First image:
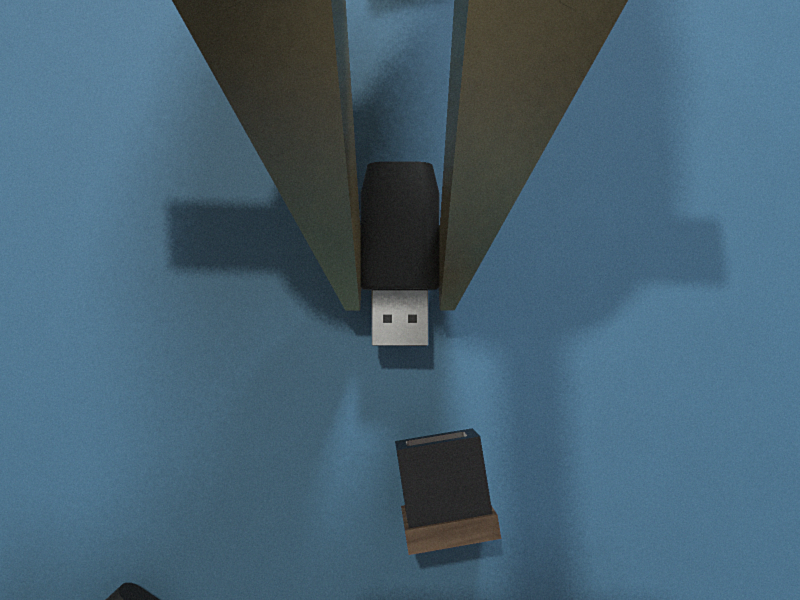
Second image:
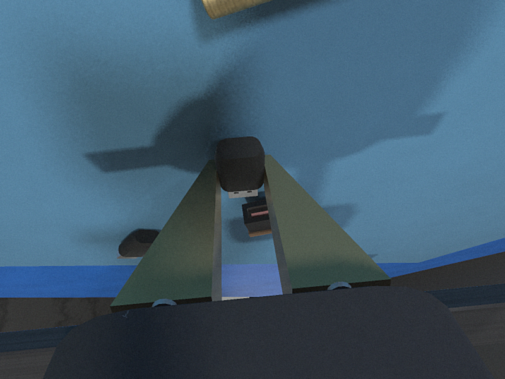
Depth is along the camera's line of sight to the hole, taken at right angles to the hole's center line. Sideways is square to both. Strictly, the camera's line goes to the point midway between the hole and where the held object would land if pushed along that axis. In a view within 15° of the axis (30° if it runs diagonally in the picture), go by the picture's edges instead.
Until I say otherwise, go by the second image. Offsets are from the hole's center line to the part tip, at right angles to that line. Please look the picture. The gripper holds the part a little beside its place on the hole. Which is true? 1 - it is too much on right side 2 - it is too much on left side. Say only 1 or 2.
2

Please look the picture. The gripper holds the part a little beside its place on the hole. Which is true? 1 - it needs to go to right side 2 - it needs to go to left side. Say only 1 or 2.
1

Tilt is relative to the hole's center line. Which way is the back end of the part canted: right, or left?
It's canted right.

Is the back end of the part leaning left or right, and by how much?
Right, 8°

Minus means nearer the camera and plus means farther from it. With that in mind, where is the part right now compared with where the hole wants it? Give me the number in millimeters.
+4 mm
